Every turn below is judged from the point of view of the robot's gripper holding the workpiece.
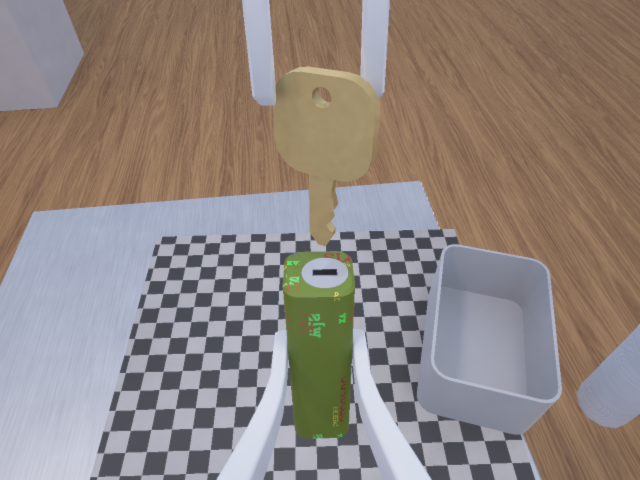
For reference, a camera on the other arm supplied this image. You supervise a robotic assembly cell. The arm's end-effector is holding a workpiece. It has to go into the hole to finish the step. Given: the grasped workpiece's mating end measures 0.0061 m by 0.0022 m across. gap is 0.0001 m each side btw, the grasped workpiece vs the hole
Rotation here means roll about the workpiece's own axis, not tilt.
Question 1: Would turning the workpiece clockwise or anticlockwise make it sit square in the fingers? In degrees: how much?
25.2° anticlockwise
